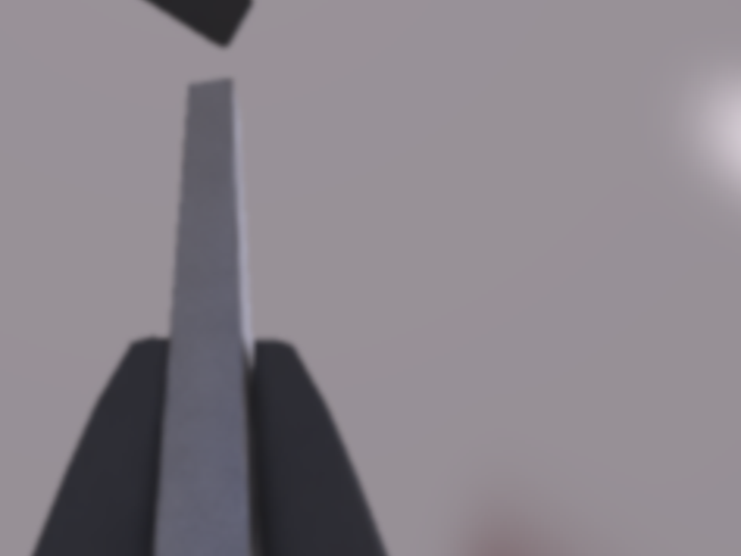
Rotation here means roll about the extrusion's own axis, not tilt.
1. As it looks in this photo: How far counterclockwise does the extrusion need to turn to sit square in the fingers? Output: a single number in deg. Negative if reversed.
-11
